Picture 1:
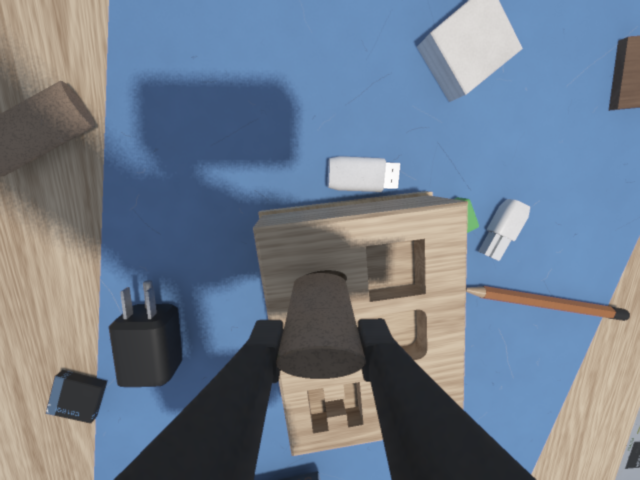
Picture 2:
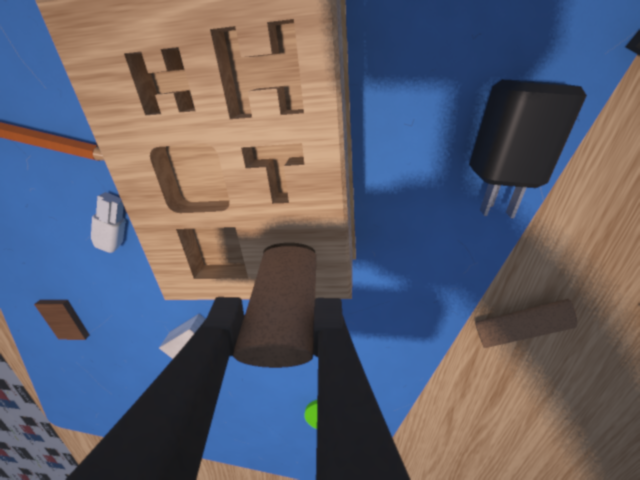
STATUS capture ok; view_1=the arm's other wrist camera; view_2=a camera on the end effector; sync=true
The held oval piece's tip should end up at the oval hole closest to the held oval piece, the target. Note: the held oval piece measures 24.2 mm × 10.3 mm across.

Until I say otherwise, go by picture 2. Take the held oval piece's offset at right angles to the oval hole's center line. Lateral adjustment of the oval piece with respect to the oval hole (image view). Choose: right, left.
Left
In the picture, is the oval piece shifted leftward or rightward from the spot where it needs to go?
It's shifted rightward.
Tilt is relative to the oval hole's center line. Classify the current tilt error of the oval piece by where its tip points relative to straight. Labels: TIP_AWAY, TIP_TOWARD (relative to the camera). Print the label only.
TIP_AWAY
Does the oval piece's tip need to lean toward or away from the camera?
It needs to lean toward the camera.
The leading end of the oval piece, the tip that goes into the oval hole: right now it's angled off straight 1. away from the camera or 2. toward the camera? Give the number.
1
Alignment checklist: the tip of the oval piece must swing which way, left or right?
right
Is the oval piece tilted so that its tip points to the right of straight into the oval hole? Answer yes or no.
no
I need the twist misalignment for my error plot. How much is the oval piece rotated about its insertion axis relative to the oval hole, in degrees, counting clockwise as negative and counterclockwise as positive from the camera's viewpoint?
-6°
